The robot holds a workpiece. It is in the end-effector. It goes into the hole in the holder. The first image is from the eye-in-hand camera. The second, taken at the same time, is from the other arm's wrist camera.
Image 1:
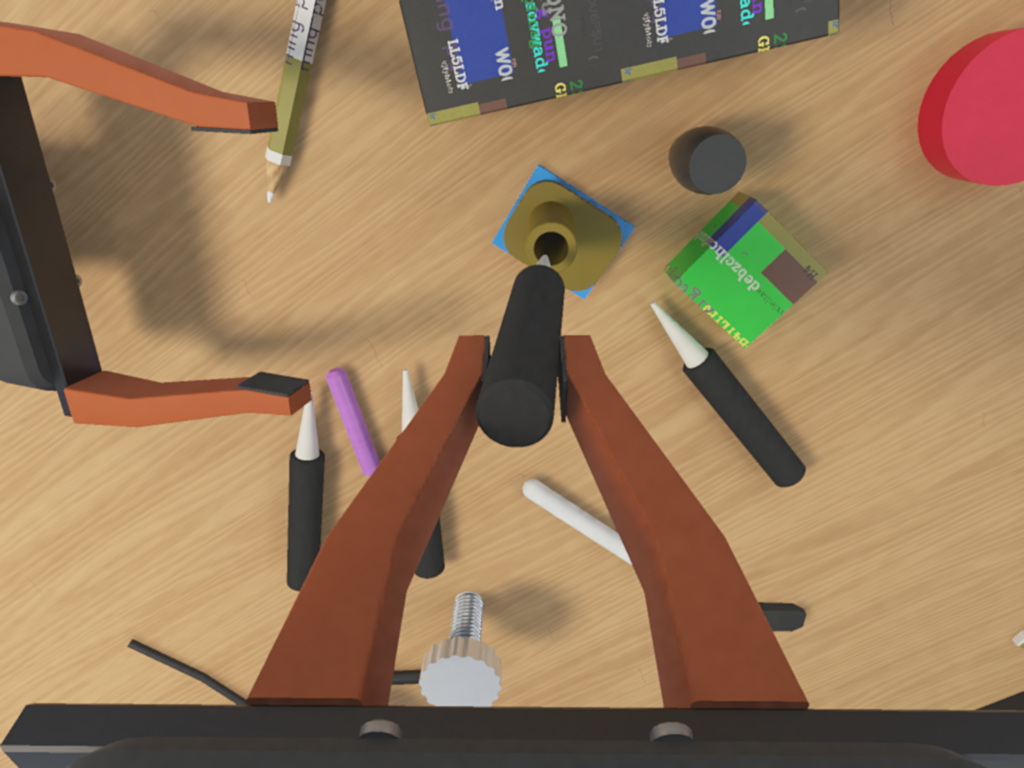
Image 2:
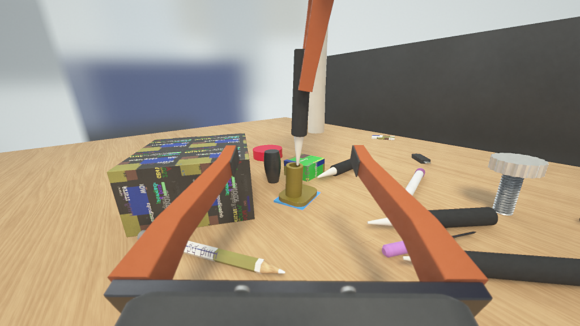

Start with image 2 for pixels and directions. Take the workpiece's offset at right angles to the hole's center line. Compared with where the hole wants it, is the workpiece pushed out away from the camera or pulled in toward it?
Pulled in

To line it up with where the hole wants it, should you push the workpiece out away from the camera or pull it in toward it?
Push out

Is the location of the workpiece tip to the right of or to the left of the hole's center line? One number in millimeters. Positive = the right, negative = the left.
+3

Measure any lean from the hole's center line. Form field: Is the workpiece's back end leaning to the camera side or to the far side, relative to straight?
The back end leans 3° to the camera side.

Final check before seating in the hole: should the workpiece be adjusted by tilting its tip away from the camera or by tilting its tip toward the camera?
It should be adjusted by tilting its tip 3° toward the camera.
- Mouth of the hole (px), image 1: (551,248)
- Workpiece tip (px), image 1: (545,257)
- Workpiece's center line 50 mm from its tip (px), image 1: (535,308)
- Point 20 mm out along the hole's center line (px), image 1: (551,265)
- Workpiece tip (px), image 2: (297,164)
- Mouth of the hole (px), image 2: (294,165)
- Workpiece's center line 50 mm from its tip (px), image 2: (299,118)
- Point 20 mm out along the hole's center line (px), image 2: (295,147)
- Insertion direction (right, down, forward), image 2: [-0.03, 0.93, 0.36]
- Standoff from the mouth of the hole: 1 mm
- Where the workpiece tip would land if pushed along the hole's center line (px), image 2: (297,165)
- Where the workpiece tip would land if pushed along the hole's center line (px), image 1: (545,256)

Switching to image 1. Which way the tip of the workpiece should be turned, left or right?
It should be turned to the left.

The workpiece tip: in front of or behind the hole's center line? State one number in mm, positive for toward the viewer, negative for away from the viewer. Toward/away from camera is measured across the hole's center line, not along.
-3

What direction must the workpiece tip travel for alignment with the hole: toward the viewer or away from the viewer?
Toward
